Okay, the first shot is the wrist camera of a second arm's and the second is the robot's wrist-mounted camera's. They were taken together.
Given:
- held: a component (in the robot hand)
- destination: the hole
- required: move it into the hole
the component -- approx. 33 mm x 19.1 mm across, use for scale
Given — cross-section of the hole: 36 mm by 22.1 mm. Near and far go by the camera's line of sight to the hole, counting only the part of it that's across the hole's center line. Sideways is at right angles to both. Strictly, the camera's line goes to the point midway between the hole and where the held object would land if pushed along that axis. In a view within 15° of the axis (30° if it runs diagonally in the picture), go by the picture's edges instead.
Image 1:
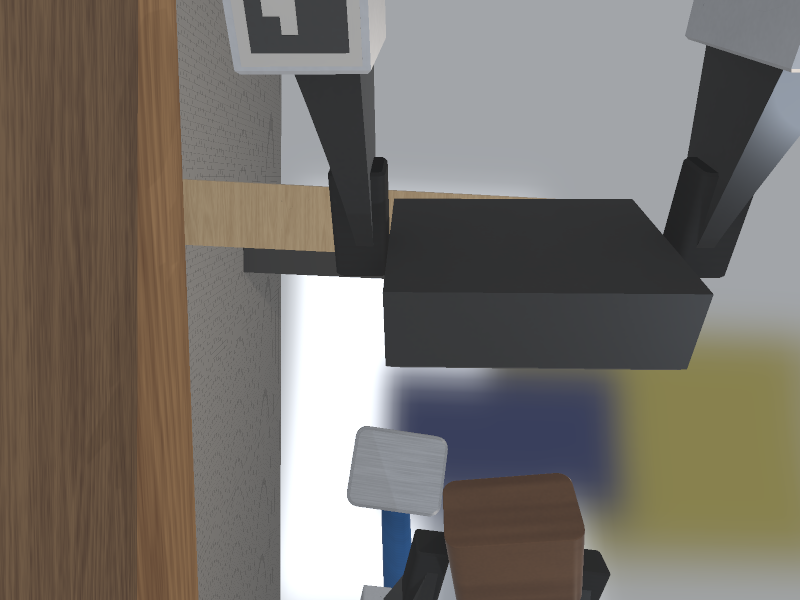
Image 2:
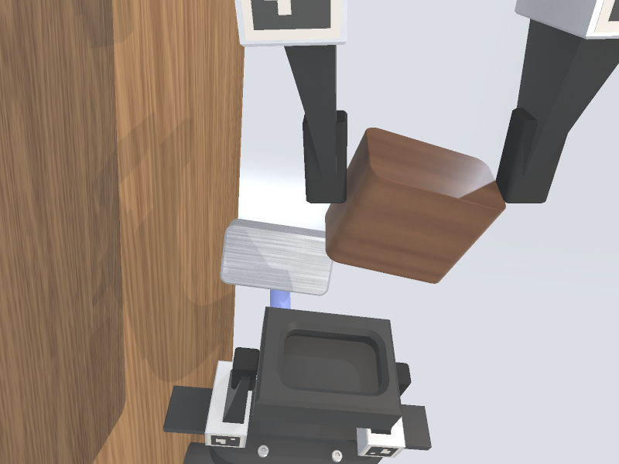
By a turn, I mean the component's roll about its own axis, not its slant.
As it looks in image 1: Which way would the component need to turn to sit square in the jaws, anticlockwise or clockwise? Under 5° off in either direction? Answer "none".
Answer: none
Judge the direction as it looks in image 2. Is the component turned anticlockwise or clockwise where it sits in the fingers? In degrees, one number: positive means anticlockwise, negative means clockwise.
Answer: 2
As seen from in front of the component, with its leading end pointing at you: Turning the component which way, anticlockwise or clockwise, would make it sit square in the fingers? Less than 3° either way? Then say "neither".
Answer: neither
